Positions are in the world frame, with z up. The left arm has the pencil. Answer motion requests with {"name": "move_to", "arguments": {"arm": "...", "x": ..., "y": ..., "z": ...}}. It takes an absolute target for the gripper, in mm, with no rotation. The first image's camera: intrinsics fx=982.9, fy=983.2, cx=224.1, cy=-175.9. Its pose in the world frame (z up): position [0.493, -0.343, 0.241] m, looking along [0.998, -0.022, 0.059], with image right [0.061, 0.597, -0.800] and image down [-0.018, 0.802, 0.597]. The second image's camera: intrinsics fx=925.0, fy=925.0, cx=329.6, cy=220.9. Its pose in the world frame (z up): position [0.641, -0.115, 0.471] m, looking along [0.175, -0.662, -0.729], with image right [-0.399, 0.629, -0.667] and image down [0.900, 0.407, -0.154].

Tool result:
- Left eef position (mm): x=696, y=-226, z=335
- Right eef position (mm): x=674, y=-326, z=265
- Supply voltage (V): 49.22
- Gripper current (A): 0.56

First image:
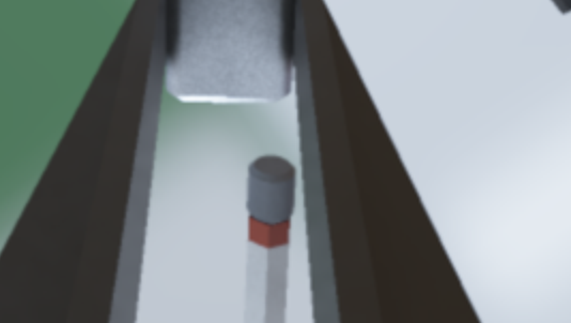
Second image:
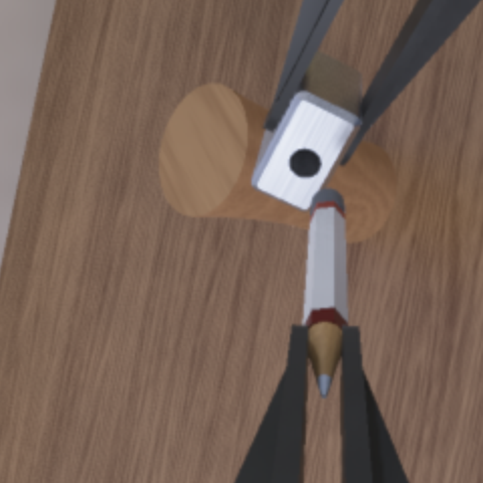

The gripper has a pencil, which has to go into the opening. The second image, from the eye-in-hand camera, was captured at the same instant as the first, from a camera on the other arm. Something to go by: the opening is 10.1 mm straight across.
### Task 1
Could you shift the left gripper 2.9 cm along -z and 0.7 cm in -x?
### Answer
{"name": "move_to", "arguments": {"arm": "left", "x": 689, "y": -226, "z": 306}}
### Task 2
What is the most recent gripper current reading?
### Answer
0.56 A
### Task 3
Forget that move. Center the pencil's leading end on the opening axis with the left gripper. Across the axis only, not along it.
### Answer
{"name": "move_to", "arguments": {"arm": "left", "x": 698, "y": -231, "z": 340}}
